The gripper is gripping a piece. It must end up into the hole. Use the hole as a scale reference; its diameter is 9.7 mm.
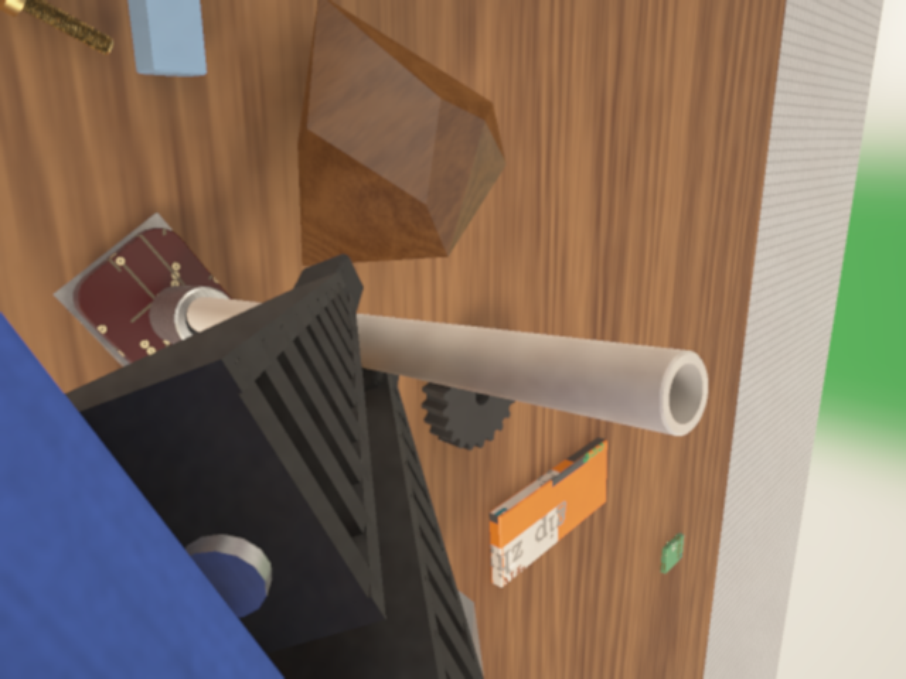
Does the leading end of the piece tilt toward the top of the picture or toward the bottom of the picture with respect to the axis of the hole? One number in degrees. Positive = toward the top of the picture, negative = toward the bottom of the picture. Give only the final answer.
0.7
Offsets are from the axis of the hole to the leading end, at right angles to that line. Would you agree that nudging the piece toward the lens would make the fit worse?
Yes
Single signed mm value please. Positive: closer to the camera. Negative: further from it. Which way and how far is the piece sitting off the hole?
1
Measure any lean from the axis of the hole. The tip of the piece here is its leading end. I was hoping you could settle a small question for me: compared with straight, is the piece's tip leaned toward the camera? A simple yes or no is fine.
No
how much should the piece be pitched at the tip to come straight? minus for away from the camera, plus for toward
+2.0°
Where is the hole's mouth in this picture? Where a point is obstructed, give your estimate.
(207, 318)
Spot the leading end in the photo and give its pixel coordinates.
(205, 314)
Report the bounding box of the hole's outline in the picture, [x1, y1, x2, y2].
[185, 296, 228, 340]
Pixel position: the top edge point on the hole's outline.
(210, 296)
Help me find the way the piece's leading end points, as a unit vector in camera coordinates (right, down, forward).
[-0.64, -0.09, 0.76]
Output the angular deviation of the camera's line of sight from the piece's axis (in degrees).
20.7
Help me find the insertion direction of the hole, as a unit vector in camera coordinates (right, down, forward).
[-0.67, -0.08, 0.74]
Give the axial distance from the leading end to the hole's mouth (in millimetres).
2
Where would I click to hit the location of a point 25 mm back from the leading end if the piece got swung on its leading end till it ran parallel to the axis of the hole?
(258, 321)
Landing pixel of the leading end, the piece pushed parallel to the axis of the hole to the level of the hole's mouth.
(201, 314)
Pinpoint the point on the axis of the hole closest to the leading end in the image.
(210, 319)
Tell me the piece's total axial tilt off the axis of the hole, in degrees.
2.1
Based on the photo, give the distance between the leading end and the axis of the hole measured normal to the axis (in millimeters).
2
